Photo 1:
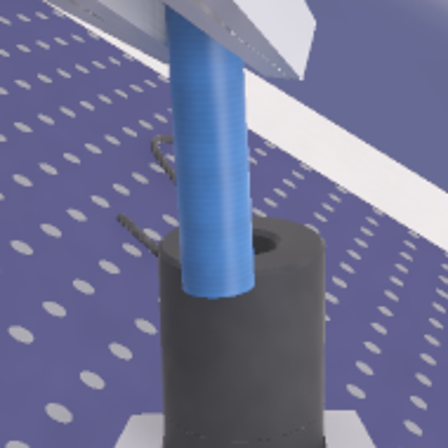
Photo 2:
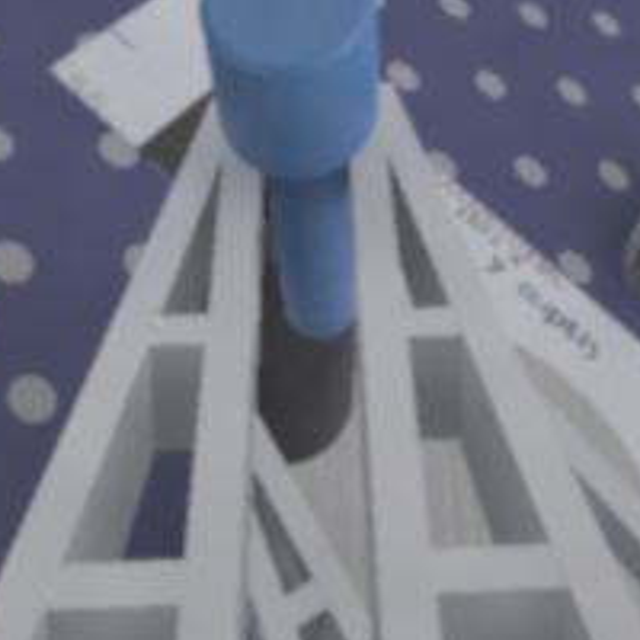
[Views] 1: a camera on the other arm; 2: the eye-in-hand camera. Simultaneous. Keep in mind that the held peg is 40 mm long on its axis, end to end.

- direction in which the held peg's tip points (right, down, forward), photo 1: [0.03, 0.97, 0.25]
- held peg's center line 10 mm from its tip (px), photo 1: [211, 160]

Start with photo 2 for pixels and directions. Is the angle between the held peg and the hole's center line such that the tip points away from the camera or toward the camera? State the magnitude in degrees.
1.3° toward

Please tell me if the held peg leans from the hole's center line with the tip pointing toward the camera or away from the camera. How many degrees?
1.3° toward
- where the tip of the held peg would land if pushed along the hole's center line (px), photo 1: [218, 288]
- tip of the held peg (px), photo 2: [321, 302]
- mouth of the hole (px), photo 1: [241, 241]
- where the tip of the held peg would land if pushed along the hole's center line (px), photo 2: [321, 304]

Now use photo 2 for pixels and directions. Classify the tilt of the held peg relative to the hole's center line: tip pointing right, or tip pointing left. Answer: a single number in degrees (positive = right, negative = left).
+3.1

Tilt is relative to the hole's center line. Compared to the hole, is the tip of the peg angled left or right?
Right.

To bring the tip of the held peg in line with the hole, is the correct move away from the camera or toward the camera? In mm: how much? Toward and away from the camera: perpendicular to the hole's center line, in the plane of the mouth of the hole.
10.3 mm away
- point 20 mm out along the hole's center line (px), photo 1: [239, 12]
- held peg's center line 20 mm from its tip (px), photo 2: [306, 170]
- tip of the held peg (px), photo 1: [218, 285]
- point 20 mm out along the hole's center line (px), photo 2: [269, 47]
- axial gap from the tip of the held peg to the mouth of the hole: 0.3 mm
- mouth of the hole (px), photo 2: [275, 182]
